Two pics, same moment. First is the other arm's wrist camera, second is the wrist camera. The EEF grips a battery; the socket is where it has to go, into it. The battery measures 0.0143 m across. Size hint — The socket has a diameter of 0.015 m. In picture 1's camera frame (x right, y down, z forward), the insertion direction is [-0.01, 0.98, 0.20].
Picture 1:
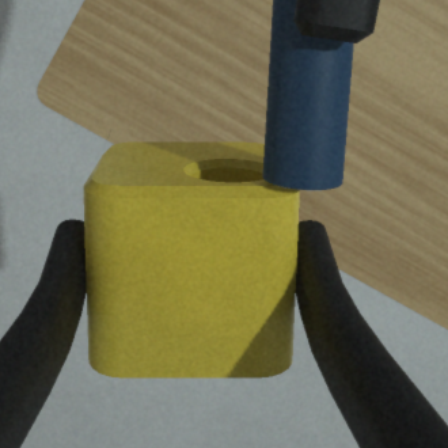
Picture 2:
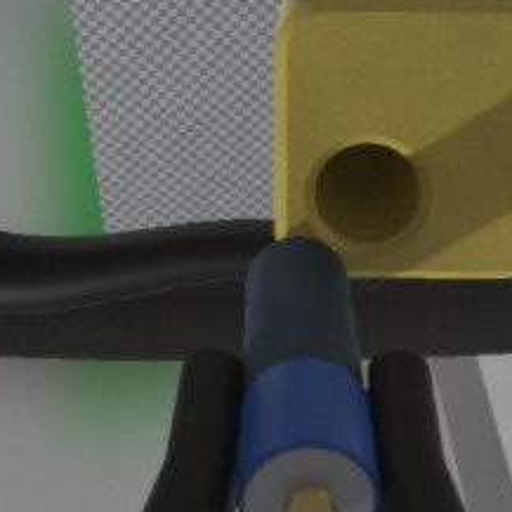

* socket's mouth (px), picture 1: (229, 169)
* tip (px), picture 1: (302, 181)
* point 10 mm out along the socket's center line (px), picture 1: (230, 119)
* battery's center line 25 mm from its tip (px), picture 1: (311, 41)
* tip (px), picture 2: (297, 281)
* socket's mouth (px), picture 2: (368, 197)
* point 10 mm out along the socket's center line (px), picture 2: (372, 223)
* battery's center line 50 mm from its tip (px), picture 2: (309, 503)
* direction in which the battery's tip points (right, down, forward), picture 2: [-0.05, -0.36, 0.93]
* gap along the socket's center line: 0.0 cm
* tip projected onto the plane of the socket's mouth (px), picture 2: (297, 279)
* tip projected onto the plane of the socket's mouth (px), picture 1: (302, 183)
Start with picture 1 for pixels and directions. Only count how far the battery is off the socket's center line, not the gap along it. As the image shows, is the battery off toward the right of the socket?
Yes
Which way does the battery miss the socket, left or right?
right
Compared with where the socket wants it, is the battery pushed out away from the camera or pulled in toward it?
Pulled in
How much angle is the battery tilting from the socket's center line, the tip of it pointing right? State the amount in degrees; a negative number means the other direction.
-2
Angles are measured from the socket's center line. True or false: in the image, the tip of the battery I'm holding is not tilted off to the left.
False
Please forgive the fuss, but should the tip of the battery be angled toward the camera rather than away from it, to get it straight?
No
